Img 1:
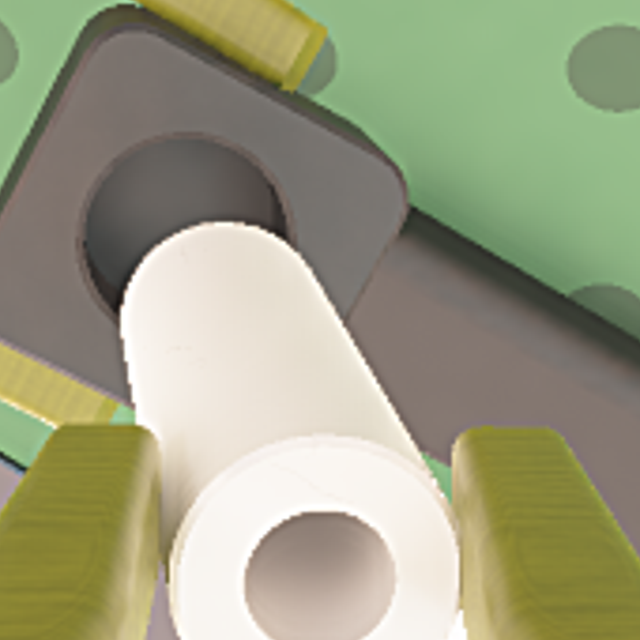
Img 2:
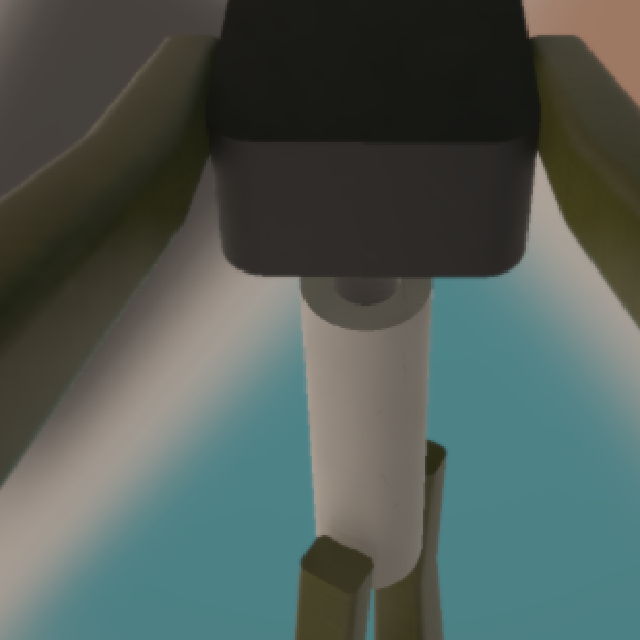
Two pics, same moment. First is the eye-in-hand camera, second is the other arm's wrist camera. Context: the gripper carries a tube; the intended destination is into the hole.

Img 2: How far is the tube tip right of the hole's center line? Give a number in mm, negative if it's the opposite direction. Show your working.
Tip at [366, 279], hole at [378, 176]
Gap along the axis ≈ 18.6 mm
Pushed straight in, it lands at [364, 160]
Its miss has a component of 13.3 px left
Scale that way ≈ 9.32 px/mm
Offset = 13.3 / 9.32 = 1.4 mm
Final answer: -1.4
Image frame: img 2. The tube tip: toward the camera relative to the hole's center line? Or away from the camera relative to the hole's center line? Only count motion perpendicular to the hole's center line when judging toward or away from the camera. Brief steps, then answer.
Img 2: tip at [366, 279], hole at [378, 176]
Img 1: tip at [223, 322], hole at [187, 242]
Let g be the gap along the axis, d the offset away from img 2's camera, and s the offset to the right in img 2
s ≈ -1.4 mm
In img 2 it looks 12.1 mm out along the axis: 0.74 g - 0.67 d - 0.01 s = 12.1
In img 1 it looks 6.7 mm out along the axis: 0.21 g + 0.73 d - 0.65 s = 6.7
Solving: g = 18.7 mm, d = 2.6 mm
Final answer: away
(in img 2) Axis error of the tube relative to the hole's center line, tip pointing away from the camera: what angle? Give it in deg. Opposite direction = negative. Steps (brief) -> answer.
Tip at [366, 279]
50 mm back along its center line: [369, 515]
If it were straight, that would be at [368, 515]
The difference has a component of 0.7 px away from the camera
At about 6.29 px/mm, that's 0.7 / 6.29 = 0.1 mm
Its rear end leans asin(0.1 / 50) = 0° that way
Final answer: 0
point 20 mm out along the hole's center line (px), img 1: [205, 295]
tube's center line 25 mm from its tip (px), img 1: [256, 412]
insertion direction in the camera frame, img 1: [-0.12, -0.33, 0.94]
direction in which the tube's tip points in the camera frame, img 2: [-0.01, -0.79, -0.61]
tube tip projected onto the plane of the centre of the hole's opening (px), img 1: [204, 271]
